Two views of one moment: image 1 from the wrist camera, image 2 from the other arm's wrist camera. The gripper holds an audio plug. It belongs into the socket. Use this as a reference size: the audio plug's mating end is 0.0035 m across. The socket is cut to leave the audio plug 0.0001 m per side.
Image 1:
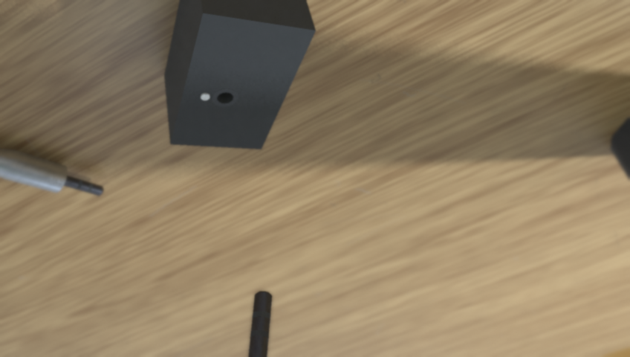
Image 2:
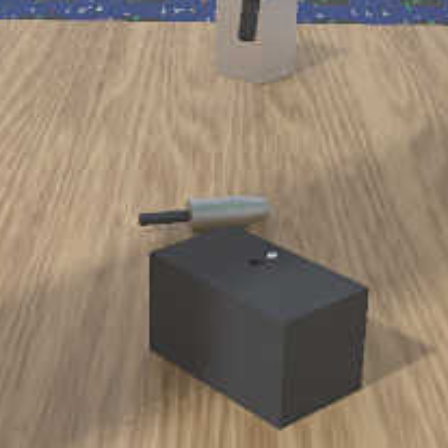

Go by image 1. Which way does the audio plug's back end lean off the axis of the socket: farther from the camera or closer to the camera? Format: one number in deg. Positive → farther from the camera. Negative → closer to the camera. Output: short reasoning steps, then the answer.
Tip at [263, 292]
10 mm back along its center line: [258, 345]
If it were straight, that would be at [272, 344]
The difference has a component of 0.2 px farther from the camera
At about 1.63 px/mm, that's 0.2 / 1.63 = 0.1 mm
Its back end leans asin(0.1 / 10) = 1° that way, so its tip points closer to the camera
Final answer: 1
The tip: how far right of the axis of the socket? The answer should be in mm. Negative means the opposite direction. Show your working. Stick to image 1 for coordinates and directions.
Tip at [263, 292], socket at [225, 97]
Gap along the axis ≈ 47.3 mm
Pushed straight in, it lands at [231, 106]
Its miss has a component of 5.0 px right
Scale that way ≈ 4.3 px/mm
Offset = 5.0 / 4.3 = 1.2 mm
Final answer: 1.2
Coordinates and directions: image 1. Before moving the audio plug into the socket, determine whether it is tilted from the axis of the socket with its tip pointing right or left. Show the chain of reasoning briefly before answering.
Tip at [263, 292]
10 mm back along its center line: [258, 345]
If it were straight, that would be at [272, 344]
The difference has a component of 13.8 px left
At about 5.56 px/mm, that's 13.8 / 5.56 = 2.5 mm
Its back end leans asin(2.5 / 10) = 14° that way, so its tip points right
Final answer: right
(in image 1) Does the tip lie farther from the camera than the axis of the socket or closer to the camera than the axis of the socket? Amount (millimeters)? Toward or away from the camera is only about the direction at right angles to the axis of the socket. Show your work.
Image 1: tip at [263, 292], socket at [225, 97]
Image 2: tip at [246, 41], socket at [256, 262]
Let g be the gap along the axis, d the offset away from image 1's camera, and s the offset to the right in image 1
s ≈ 1.2 mm
In image 1 it looks 37.4 mm out along the axis: 0.74 g + 0.67 d = 37.4
In image 2 it looks -3.5 mm across the axis (right is positive): -0.9 d - 0.44 s = -3.5
Solving: g = 47.6 mm, d = 3.3 mm
Final answer: 3.3 mm farther
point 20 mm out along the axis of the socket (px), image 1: [236, 168]
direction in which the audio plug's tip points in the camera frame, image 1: [0.04, -0.84, 0.54]
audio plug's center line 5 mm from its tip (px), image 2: [249, 15]
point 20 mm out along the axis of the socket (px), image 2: [259, 173]
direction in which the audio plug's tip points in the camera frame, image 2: [-0.12, 0.98, 0.18]
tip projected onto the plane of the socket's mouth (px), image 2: [239, 261]
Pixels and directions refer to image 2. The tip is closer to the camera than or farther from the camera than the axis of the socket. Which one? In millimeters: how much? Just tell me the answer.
0.4 mm farther
